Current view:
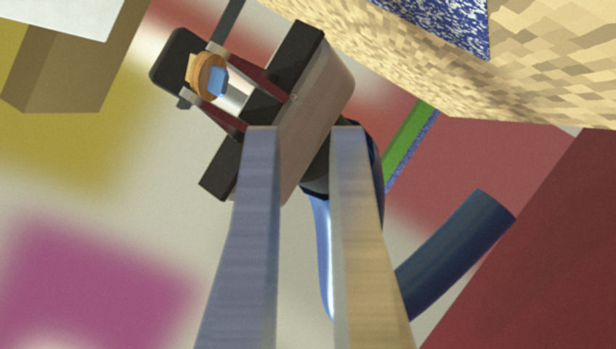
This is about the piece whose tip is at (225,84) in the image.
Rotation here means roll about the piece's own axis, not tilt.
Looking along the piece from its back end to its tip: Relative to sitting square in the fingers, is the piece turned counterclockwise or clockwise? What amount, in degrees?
Clockwise, 19 degrees

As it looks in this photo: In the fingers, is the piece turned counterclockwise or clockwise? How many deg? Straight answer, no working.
Counterclockwise, 19 degrees

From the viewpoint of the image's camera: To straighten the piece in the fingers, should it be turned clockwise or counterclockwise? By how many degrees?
Clockwise, 19 degrees

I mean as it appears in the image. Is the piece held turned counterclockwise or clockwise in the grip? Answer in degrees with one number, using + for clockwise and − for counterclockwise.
-19
